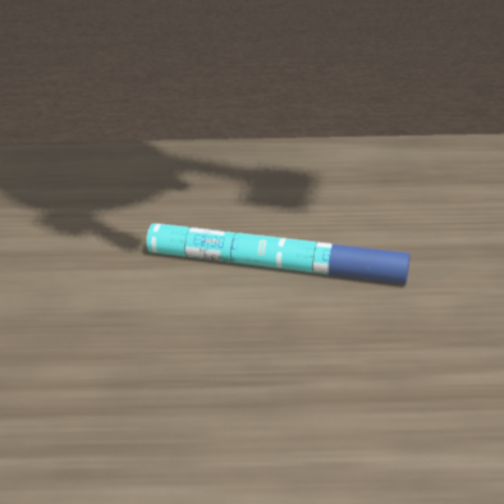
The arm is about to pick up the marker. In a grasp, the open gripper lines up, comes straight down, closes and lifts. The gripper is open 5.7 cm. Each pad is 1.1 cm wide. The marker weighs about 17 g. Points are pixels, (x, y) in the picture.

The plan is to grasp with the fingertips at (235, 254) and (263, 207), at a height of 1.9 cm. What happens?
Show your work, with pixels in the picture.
Way in: clear.
Between the pads: nothing. They close 0.3 cm short of it.
Answer: The fingers miss it, and close on air.
